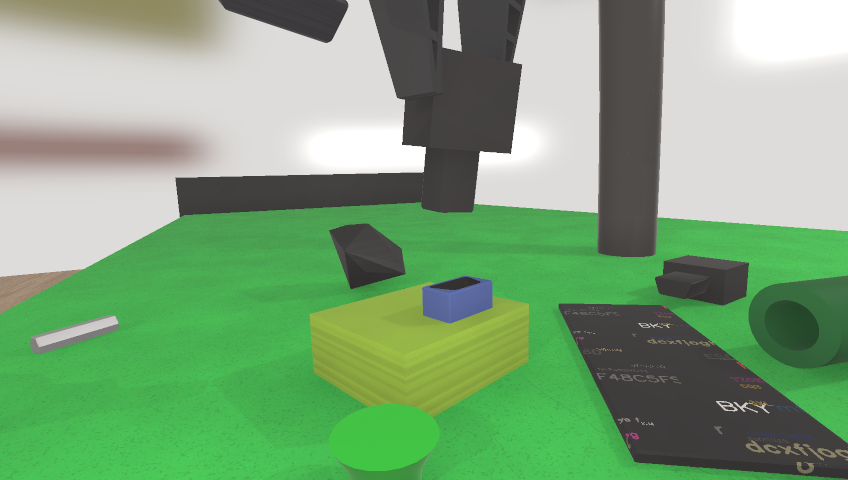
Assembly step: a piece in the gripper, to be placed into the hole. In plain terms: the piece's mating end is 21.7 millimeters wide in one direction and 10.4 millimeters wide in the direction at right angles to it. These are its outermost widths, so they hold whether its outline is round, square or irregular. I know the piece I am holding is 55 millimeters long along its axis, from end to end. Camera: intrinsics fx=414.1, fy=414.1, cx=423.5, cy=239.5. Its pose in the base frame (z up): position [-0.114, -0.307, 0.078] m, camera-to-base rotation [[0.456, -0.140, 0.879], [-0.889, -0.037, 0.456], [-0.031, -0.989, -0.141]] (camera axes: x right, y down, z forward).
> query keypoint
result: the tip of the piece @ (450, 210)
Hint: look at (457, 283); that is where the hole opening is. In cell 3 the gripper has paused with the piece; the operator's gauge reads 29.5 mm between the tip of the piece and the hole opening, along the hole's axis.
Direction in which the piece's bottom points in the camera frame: [-0.08, 0.97, 0.23]
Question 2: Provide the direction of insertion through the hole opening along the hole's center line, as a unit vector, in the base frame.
[0.00, 0.00, -1.00]
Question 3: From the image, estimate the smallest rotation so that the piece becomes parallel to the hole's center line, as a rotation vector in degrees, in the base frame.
[-8, 2, 0]
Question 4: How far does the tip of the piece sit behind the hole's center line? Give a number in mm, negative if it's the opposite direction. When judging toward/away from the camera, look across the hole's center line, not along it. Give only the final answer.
+0.3
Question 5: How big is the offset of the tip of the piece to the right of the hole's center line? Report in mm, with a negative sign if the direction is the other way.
-2.4
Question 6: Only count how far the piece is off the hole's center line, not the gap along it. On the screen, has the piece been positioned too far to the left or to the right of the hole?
It has been positioned too far to the left.
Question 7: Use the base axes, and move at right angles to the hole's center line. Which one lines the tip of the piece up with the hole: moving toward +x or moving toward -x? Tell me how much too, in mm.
0.7 mm +x
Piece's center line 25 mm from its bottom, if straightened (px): (449, 145)
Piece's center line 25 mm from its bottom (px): (456, 145)
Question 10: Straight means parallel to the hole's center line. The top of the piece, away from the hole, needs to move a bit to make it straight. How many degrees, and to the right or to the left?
7° to the left
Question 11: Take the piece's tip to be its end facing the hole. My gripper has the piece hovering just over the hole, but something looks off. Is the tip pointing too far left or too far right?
Too far left.
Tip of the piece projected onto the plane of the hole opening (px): (452, 283)
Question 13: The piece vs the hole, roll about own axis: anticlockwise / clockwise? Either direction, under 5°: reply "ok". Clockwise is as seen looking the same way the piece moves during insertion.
Clockwise
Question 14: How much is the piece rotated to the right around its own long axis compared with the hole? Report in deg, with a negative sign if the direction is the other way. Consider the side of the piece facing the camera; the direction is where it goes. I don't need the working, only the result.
-15
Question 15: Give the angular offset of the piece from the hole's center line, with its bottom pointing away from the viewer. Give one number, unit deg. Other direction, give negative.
+5
